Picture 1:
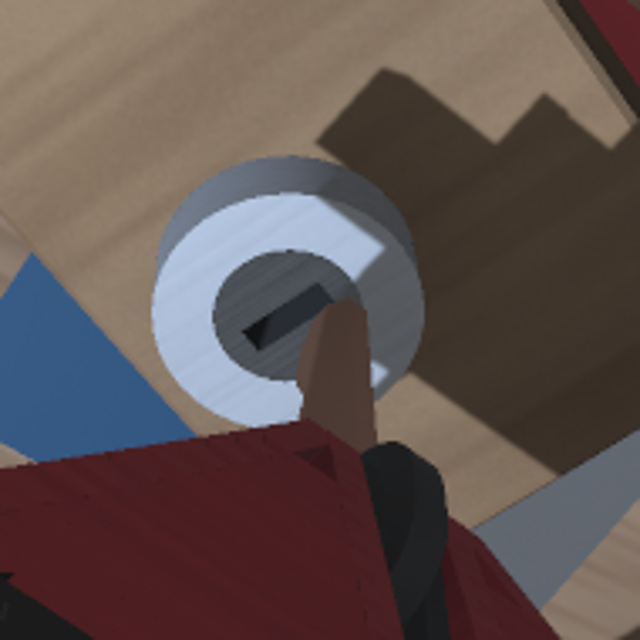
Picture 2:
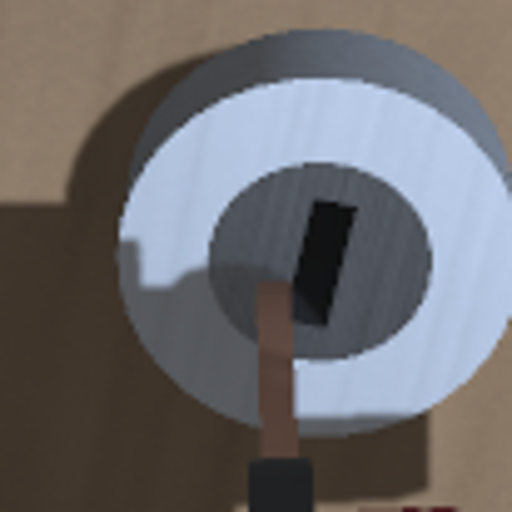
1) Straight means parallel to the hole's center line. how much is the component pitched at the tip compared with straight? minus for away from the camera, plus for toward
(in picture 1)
-2°
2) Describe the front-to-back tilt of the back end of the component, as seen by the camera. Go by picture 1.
Leaning toward the camera
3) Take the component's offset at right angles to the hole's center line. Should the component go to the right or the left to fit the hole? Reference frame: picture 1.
It should go to the left.
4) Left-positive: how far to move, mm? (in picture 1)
4 mm
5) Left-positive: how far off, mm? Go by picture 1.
-4 mm
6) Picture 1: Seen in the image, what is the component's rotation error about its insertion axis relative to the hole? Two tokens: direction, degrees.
anticlockwise 14
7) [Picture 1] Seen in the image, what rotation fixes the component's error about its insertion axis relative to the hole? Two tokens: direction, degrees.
clockwise 14
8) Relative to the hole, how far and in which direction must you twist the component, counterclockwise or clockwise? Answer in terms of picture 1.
Twist it 14° clockwise.
